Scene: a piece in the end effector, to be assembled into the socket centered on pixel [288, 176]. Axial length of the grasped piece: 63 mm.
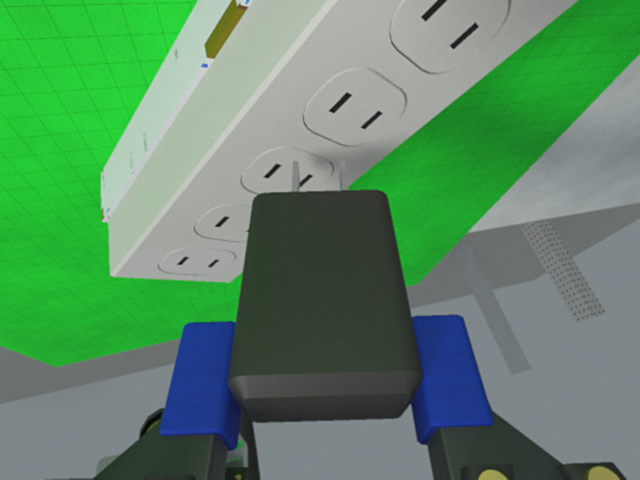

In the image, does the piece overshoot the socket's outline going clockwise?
No.
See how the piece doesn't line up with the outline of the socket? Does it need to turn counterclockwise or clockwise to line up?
clockwise
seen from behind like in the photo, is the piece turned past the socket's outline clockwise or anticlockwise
anticlockwise
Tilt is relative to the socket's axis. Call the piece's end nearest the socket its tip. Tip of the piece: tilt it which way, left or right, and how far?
12° to the left
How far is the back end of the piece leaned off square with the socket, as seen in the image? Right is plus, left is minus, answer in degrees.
-12°
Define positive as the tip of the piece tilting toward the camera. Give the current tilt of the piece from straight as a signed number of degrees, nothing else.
-16
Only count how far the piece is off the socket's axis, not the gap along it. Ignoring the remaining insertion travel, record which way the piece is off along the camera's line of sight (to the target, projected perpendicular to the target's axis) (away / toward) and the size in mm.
Toward, 8.5 mm
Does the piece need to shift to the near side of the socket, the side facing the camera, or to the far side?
far
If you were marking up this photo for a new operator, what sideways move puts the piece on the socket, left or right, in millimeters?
Left, 9.1 mm
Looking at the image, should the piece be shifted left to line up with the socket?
Yes
